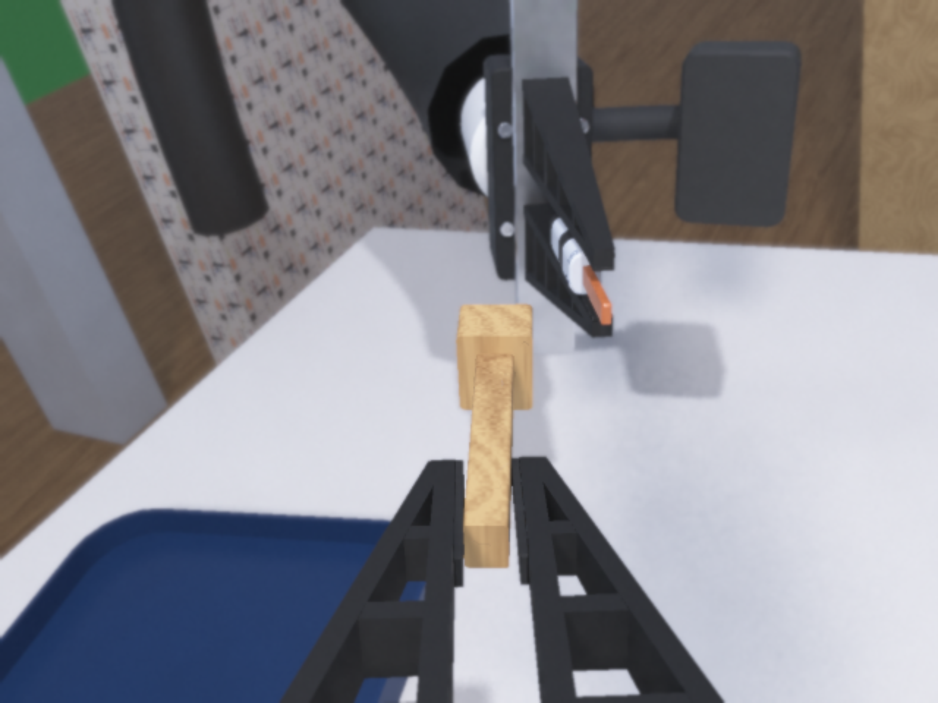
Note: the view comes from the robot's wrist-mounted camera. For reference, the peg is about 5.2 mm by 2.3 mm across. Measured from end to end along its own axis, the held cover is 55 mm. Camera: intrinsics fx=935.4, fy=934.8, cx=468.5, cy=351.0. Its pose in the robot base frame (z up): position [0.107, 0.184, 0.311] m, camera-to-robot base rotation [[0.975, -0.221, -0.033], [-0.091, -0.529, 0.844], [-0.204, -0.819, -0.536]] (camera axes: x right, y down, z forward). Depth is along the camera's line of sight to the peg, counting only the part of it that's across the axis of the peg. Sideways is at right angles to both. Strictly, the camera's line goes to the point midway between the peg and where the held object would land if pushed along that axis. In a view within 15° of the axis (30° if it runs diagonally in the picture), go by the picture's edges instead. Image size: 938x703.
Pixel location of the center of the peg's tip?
x=607, y=315
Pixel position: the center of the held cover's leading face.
x=497, y=340
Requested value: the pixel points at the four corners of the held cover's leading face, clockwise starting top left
x=459, y=303, x=532, y=303, x=532, y=375, x=463, y=375
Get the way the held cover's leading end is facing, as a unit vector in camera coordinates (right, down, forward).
[0.05, -0.56, 0.83]
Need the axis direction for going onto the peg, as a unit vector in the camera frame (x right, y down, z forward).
[-0.07, -0.43, 0.90]
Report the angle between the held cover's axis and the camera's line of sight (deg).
34°
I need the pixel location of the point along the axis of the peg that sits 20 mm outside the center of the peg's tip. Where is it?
x=626, y=353
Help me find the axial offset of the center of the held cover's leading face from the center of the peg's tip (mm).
26 mm
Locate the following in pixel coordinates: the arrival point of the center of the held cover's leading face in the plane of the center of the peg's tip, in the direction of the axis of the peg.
x=485, y=290
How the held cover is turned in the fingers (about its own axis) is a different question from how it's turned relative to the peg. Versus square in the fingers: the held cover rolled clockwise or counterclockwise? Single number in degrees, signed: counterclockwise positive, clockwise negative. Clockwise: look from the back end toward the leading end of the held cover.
0
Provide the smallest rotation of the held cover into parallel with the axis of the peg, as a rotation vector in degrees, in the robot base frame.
[-7, 1, 9]
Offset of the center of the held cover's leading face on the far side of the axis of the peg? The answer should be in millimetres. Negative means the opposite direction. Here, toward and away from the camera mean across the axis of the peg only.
-16
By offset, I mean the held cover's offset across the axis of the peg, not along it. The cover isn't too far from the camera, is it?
No, it isn't.
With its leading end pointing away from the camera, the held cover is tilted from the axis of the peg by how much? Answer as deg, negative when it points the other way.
-6
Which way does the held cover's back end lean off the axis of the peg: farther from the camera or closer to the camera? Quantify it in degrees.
Farther, 6°
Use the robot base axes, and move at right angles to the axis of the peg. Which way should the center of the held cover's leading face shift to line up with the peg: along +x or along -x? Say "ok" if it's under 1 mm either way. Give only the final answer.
+x
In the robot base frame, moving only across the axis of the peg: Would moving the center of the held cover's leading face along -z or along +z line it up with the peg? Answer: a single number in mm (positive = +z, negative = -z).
-12
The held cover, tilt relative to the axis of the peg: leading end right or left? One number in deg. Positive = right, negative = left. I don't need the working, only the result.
+9
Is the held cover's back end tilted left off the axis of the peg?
Yes
